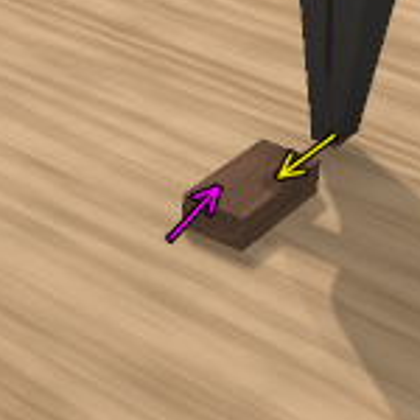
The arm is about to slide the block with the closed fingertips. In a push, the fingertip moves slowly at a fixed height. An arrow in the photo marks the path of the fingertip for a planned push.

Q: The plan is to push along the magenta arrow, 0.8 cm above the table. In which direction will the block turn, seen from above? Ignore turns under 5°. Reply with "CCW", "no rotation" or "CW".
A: CW
